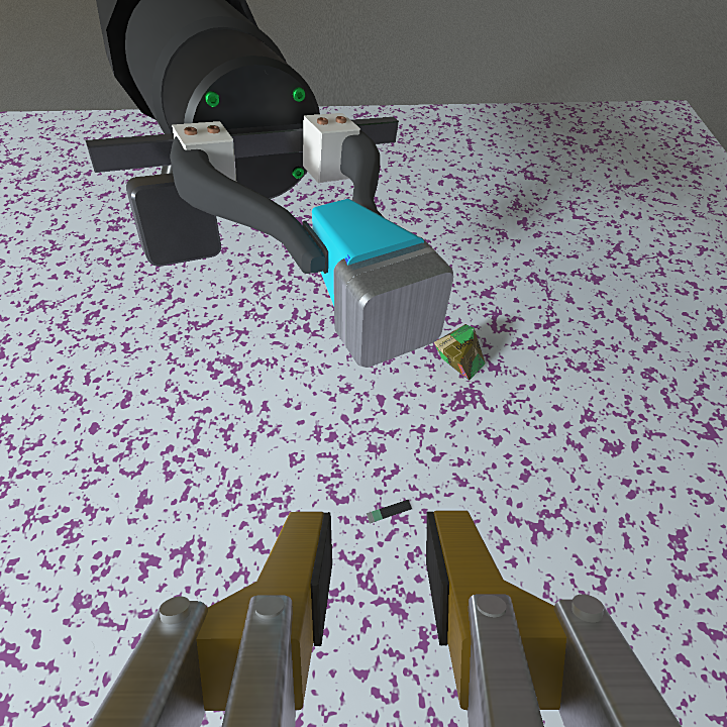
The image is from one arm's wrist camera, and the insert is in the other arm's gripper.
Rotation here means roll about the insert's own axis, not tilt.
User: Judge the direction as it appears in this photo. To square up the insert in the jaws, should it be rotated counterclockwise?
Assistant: no

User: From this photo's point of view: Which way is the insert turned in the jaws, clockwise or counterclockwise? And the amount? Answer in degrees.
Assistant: counterclockwise, 6°

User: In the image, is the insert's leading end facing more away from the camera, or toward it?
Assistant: toward
